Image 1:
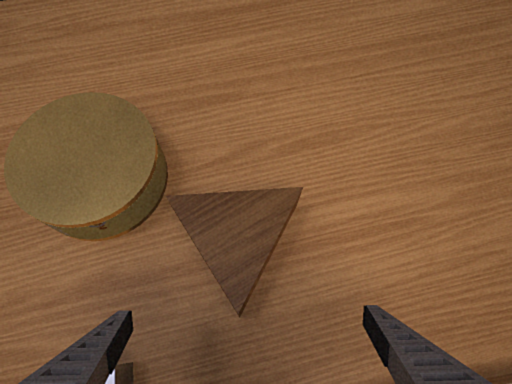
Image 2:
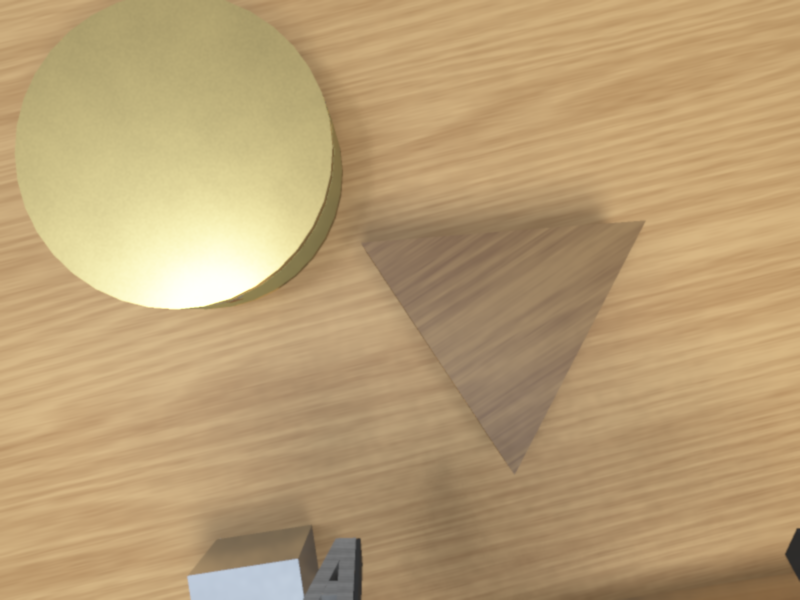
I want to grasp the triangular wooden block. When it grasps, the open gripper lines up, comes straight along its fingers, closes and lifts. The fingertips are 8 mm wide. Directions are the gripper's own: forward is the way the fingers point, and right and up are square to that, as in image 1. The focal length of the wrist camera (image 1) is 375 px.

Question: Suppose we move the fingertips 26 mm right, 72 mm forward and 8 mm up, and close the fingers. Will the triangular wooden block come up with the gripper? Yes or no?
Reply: No

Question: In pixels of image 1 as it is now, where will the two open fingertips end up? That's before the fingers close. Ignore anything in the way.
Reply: (215, 234) and (370, 232)

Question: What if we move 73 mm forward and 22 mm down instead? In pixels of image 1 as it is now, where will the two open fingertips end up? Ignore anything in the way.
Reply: (172, 283) and (323, 280)
